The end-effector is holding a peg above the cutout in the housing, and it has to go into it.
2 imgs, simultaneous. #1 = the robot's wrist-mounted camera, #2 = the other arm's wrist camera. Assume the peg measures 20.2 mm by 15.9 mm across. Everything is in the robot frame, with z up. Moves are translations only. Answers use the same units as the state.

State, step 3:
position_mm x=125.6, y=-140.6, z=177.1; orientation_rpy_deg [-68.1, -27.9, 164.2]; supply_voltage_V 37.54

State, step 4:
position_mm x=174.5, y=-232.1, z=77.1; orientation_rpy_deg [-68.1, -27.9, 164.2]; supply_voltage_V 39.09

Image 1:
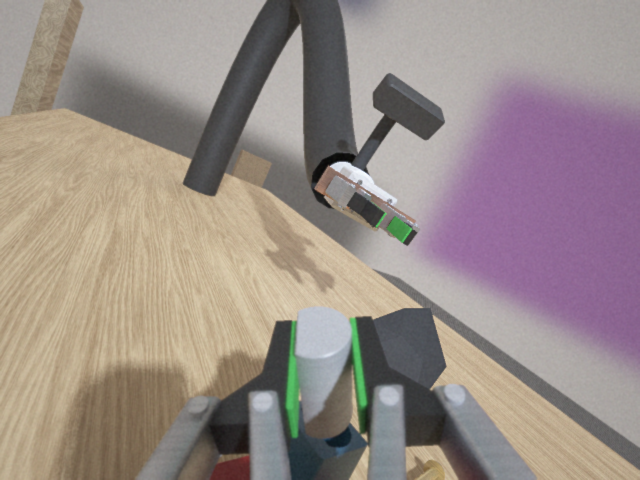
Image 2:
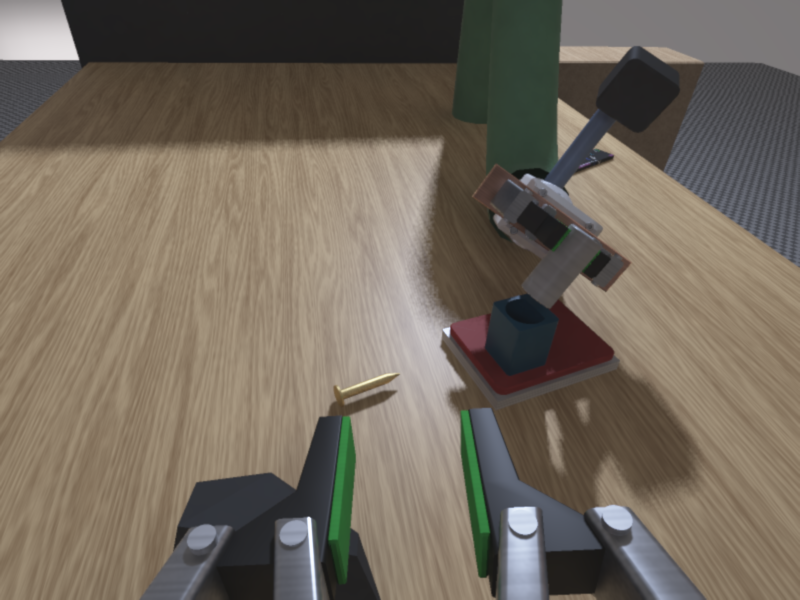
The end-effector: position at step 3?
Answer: x=125.6, y=-140.6, z=177.1
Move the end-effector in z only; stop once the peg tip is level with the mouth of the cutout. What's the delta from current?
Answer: x=0.0, y=0.0, z=-7.0
